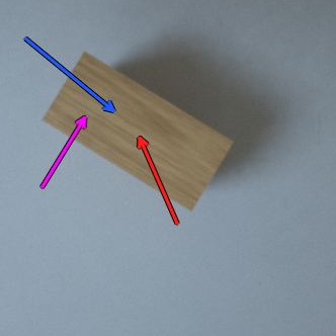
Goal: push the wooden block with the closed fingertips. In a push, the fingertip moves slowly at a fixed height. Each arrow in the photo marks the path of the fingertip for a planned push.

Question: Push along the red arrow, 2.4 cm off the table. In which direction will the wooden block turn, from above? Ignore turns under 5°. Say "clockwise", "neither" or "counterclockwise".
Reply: counterclockwise
